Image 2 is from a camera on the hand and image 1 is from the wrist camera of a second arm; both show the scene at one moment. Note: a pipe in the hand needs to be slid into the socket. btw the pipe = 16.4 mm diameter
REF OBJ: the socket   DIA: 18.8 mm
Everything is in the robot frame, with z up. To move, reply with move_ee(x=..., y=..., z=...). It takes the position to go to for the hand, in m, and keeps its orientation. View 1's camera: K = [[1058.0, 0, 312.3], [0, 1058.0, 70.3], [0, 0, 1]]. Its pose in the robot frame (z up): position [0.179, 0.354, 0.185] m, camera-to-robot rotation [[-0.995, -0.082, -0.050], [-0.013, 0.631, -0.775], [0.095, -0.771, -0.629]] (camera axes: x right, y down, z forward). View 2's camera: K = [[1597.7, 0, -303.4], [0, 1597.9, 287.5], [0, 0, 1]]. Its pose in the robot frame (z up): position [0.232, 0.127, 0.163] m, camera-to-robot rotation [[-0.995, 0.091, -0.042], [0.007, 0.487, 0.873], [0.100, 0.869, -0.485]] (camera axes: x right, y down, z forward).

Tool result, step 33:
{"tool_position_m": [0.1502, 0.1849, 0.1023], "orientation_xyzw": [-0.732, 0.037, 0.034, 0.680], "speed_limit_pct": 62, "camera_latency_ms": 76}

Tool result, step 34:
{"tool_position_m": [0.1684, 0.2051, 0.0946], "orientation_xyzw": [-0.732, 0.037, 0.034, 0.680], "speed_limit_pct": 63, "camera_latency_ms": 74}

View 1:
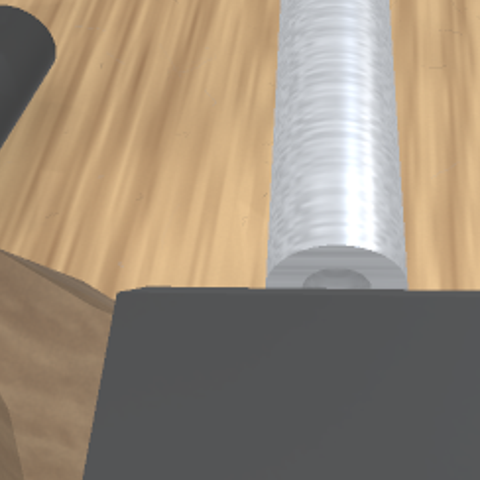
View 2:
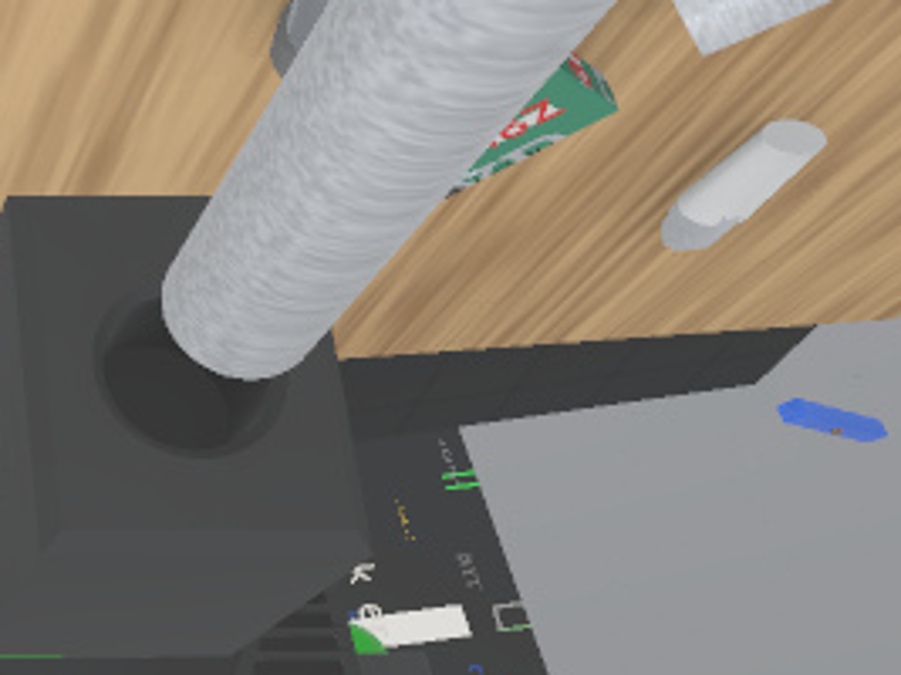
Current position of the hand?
[0.1684, 0.2051, 0.0946]
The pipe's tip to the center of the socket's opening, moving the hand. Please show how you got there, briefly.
Now at [0.1684, 0.2051, 0.0946]
Move by [0.0016, 0.0141, -0.0002]
x: 0.1684 + 0.0016 = 0.1700
y: 0.2051 + 0.0141 = 0.2192
z: 0.0946 - 0.0002 = 0.0944
Final answer: move_ee(x=0.1700, y=0.2192, z=0.0944)
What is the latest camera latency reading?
74 ms
